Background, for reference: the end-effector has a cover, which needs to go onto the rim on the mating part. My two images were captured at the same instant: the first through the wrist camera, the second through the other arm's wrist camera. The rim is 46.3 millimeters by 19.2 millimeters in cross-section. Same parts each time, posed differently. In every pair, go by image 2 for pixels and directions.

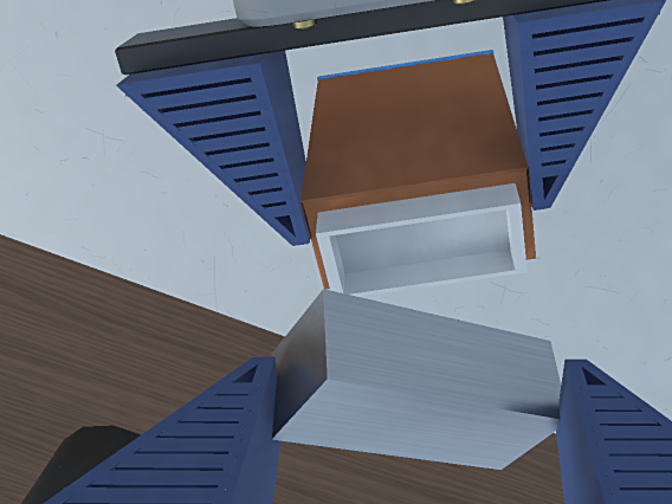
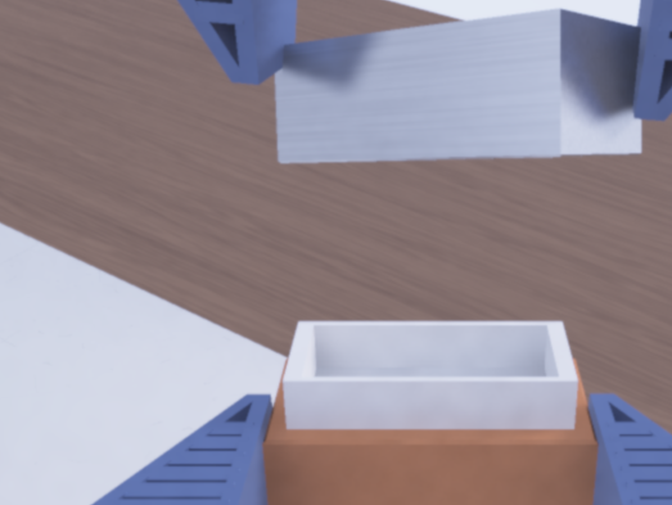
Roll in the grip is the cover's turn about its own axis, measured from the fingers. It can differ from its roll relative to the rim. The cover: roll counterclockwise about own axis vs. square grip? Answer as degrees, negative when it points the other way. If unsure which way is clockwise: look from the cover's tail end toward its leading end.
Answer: -30.0
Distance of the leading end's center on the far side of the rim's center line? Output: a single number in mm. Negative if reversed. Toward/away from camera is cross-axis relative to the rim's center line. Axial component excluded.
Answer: -2.1
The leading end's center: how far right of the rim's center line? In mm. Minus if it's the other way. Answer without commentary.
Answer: 3.2
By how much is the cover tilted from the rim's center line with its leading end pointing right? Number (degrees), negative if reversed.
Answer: 1.5

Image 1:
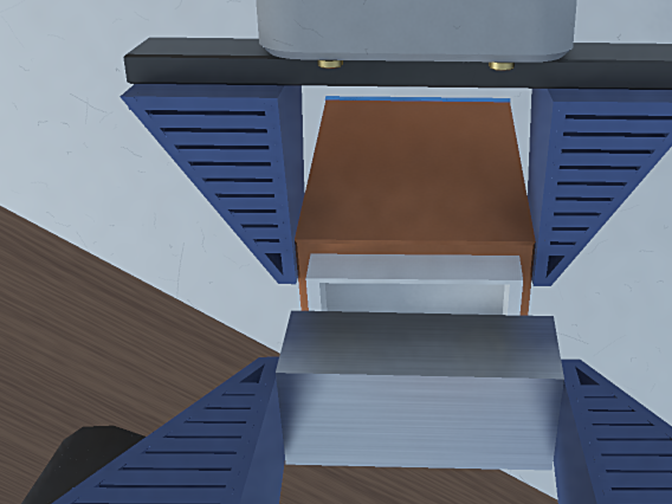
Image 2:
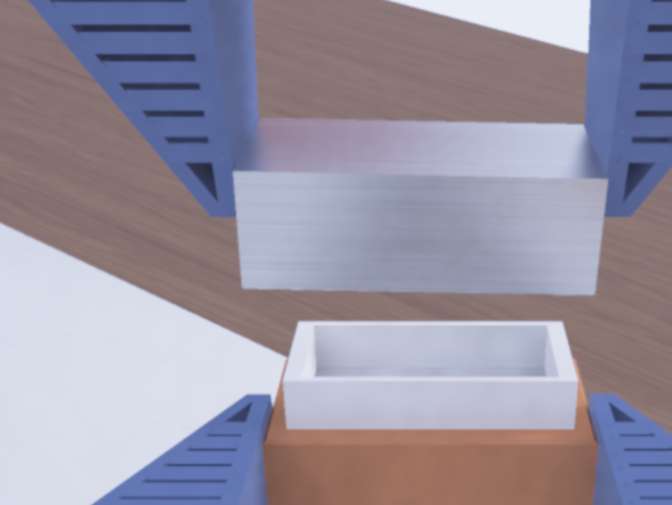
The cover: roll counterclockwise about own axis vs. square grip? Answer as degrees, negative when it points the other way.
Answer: 0.0
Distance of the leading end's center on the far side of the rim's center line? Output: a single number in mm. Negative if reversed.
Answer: -4.8
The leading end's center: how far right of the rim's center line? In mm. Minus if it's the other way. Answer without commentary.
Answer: -1.7
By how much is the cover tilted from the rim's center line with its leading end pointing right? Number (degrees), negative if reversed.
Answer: -1.3

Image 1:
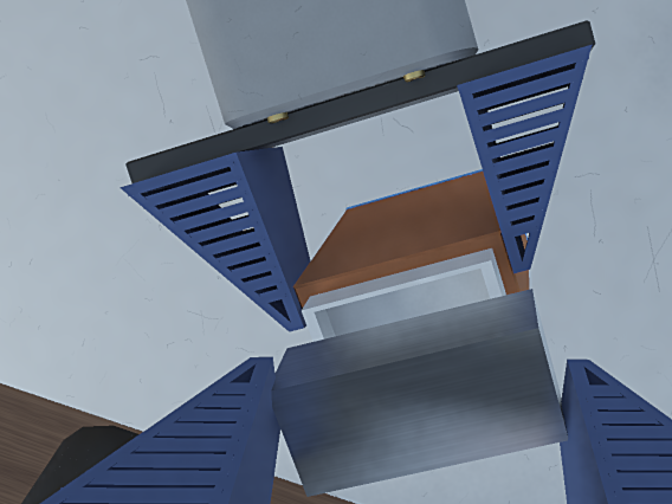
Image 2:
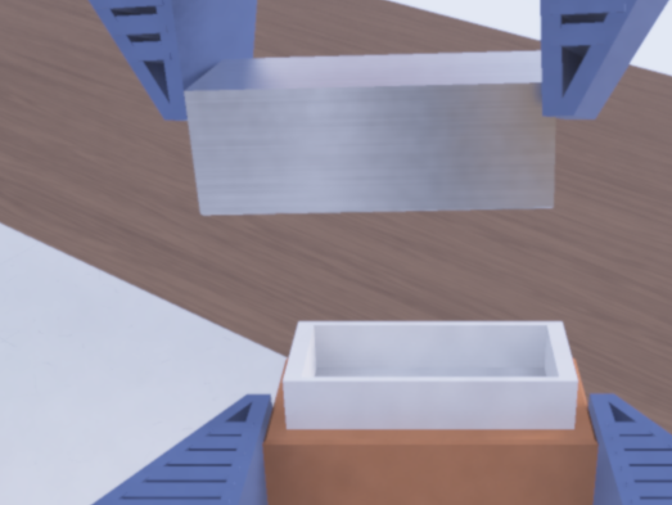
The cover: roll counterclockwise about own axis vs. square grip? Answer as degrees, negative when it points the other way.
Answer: 16.7
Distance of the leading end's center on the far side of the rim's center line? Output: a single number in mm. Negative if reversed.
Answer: -0.4
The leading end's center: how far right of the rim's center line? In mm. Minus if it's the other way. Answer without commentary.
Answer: -7.4
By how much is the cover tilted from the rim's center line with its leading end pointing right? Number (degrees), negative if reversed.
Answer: 1.7

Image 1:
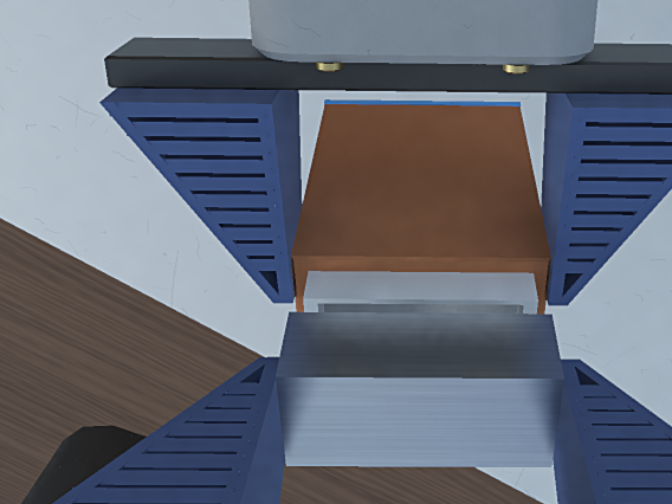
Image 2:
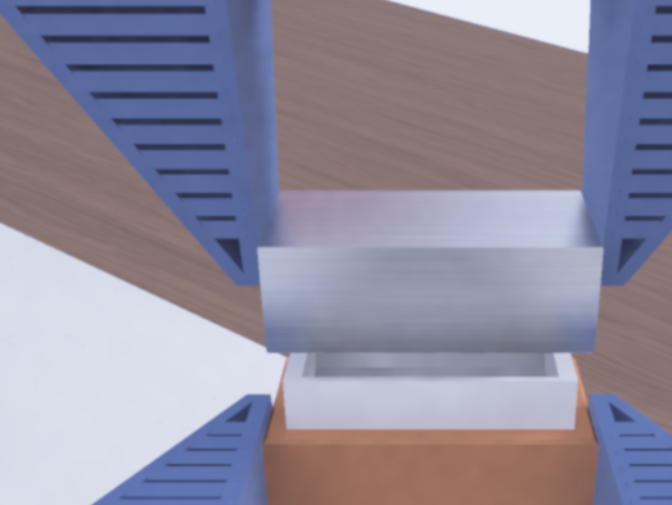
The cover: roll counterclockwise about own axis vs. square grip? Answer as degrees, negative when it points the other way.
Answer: 0.0
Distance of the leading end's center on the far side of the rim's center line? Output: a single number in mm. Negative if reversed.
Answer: 0.0
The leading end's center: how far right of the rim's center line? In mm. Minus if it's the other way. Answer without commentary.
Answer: 0.0
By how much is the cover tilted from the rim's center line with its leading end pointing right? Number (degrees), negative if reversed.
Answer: 0.0

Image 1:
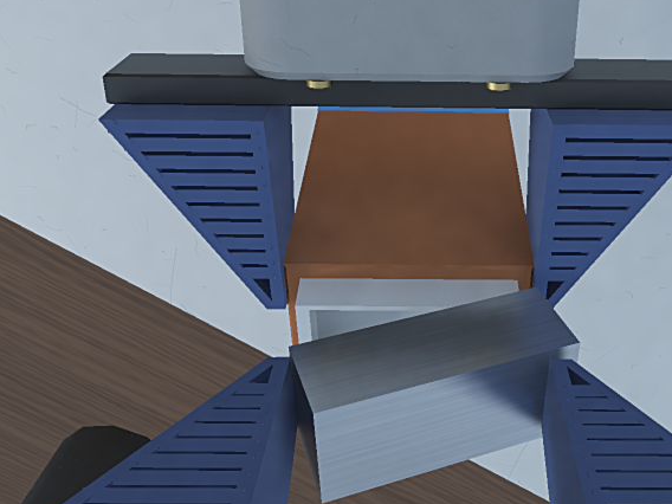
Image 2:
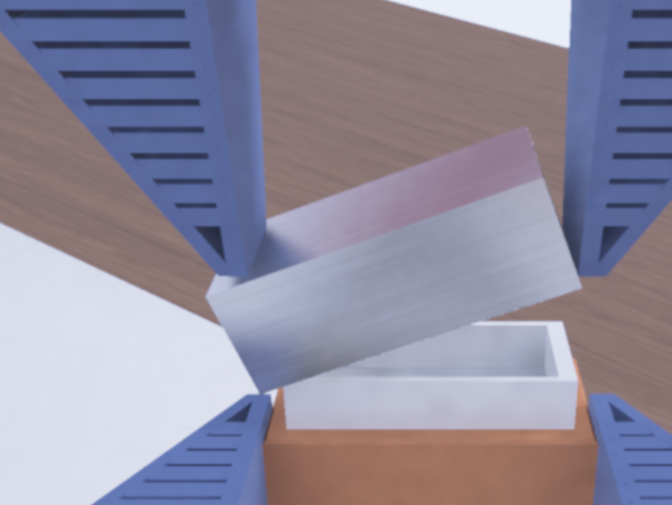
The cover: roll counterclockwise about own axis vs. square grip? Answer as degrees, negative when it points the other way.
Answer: 0.2
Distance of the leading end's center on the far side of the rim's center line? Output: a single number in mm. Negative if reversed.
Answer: -5.5
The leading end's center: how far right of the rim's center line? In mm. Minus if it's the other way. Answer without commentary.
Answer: -2.0
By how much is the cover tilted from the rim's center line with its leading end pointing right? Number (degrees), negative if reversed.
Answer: 21.0

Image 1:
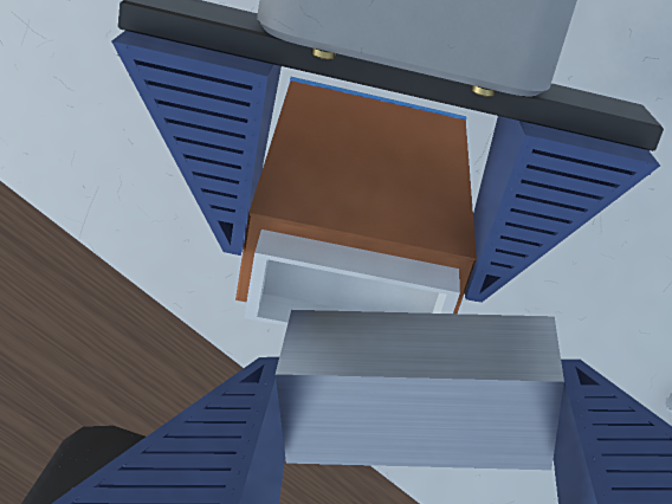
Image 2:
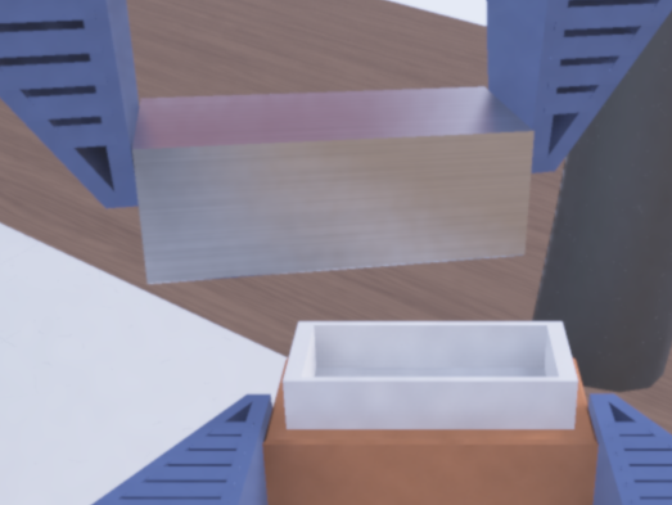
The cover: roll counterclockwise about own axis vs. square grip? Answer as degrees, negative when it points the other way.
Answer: 0.0
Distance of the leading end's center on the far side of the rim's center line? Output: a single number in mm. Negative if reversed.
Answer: -11.3
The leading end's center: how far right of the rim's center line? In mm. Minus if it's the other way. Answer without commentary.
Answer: -14.6
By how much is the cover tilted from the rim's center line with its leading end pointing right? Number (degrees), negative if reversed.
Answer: -1.5
